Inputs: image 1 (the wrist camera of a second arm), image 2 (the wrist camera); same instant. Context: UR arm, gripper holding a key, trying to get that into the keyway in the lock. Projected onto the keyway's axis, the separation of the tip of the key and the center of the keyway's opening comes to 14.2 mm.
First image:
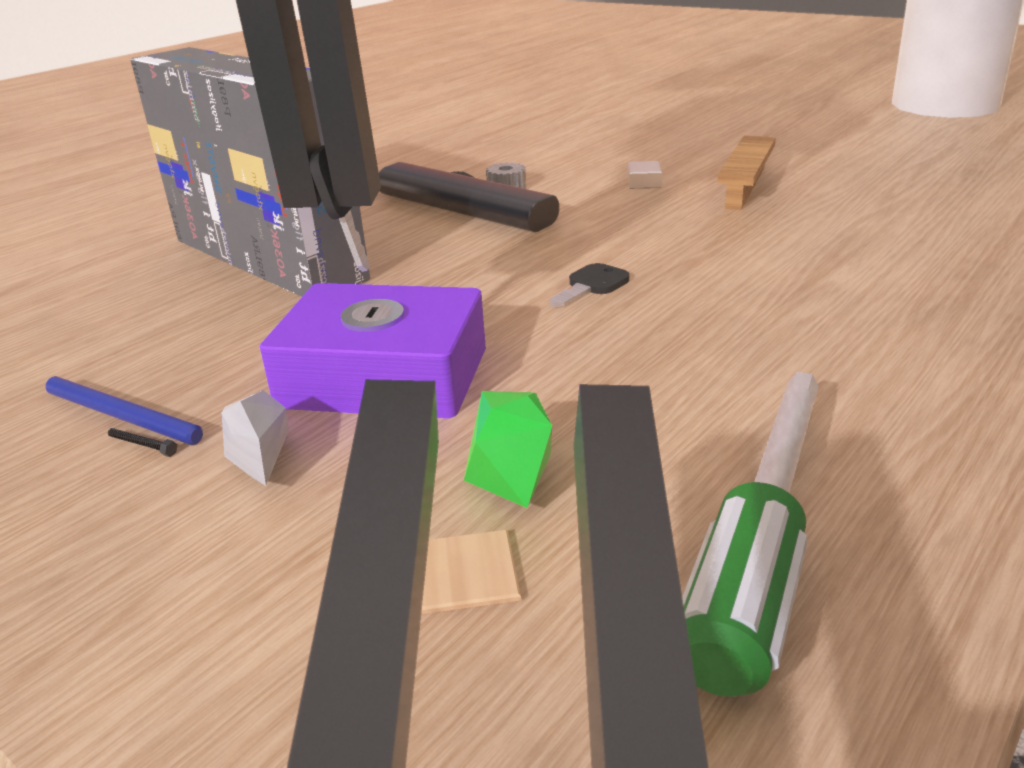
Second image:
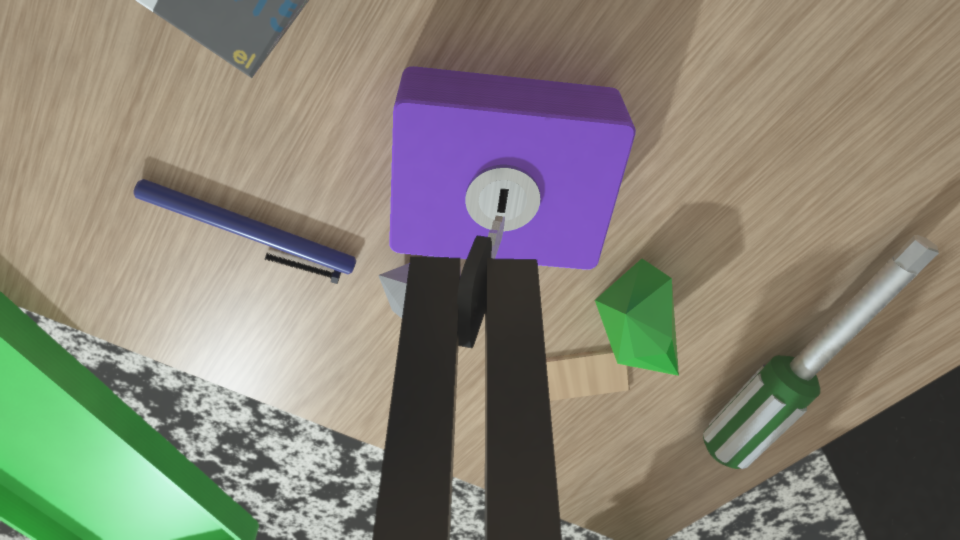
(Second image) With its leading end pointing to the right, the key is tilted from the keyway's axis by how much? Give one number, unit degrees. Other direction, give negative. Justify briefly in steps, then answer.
Leading end at (501, 219)
30 mm back along its center line: (475, 288)
If it were straight, that would be at (504, 295)
The difference has a component of 28.4 px to the left
At about 4.44 px/mm, that's 28.4 / 4.44 = 6.4 mm
Its tail end leans asin(6.4 / 30) = 12° that way, so its leading end points to the right
Final answer: +12

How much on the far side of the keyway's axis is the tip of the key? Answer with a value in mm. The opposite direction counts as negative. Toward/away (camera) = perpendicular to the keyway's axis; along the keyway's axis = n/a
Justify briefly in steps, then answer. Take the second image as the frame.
The second image: leading end at (501, 219), keyway at (502, 200)
The first image: leading end at (365, 269), keyway at (372, 312)
Let g be the gap along the axis, d the offset away from the second image's camera, and s the offset to the right in the second image
s ≈ -0.7 mm
In the second image it looks 5.0 mm out along the axis: 0.54 g + 0.84 d = 5.0
In the first image it looks 14.3 mm out along the axis: 0.9 g - 0.42 d - 0.09 s = 14.3
Solving: g = 14.3 mm, d = -3.2 mm
Final answer: -3.2

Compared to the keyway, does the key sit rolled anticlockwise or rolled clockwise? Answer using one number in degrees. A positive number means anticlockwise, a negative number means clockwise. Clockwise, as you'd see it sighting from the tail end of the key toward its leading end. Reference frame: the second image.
+5

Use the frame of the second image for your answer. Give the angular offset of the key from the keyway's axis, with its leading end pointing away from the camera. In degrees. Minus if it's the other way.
+3
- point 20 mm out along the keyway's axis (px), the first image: (363, 257)
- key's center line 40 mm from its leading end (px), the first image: (322, 153)
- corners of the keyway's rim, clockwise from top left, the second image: (500, 188), (509, 188), (505, 213), (496, 212)
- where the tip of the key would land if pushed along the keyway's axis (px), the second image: (499, 191)
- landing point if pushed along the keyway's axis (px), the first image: (371, 308)
